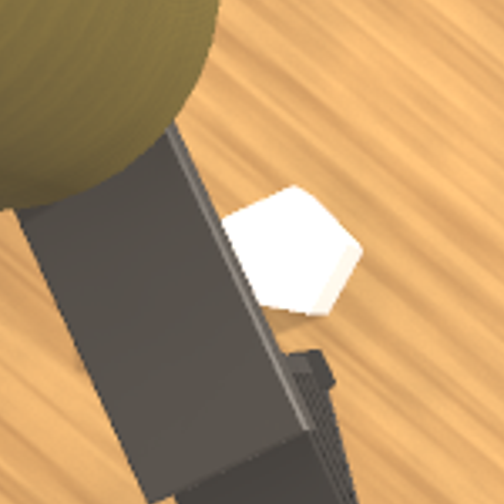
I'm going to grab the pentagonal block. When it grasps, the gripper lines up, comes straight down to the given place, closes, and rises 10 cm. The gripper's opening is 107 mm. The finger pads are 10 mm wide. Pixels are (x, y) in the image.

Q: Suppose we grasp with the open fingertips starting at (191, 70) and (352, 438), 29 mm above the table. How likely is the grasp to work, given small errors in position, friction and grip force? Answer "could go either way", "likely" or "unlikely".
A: could go either way
